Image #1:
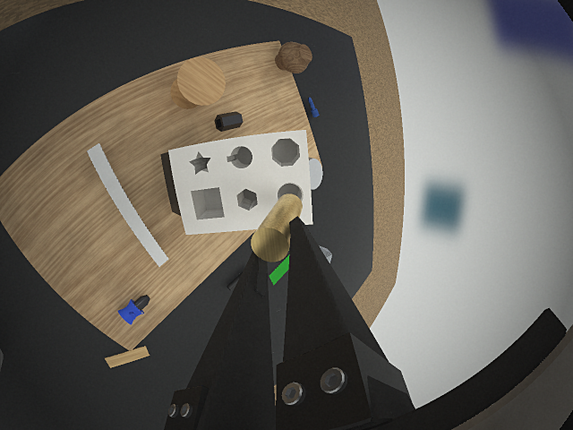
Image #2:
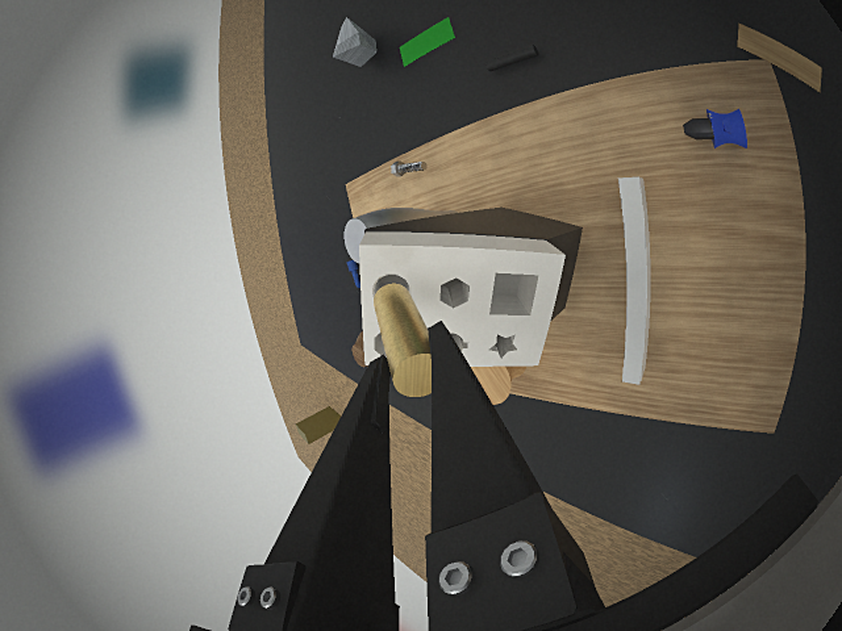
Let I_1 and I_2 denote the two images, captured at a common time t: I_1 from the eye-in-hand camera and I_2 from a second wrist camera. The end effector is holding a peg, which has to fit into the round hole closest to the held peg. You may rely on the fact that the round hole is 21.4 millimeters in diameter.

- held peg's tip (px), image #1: (289,206)
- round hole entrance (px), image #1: (289,195)
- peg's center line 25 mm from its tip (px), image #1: (283,217)
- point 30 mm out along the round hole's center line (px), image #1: (291,205)
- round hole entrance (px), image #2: (392,291)
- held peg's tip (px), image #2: (392,301)
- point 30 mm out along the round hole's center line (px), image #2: (389,316)
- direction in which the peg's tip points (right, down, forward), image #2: [-0.20, -0.47, 0.86]
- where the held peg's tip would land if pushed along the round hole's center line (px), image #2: (393,286)
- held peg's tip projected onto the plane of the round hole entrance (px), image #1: (288,199)
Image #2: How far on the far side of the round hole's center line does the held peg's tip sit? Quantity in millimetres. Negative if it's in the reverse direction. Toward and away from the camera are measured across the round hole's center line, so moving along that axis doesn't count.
-4
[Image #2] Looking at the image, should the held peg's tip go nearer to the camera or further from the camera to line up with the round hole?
further
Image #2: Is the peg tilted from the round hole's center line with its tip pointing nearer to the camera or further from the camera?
further
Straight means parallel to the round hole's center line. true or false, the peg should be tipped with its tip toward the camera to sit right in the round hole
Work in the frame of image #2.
true
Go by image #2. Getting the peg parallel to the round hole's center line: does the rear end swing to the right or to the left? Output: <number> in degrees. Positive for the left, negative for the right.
11.3
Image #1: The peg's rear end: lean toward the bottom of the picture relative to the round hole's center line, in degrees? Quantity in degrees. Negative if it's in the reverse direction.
1.8
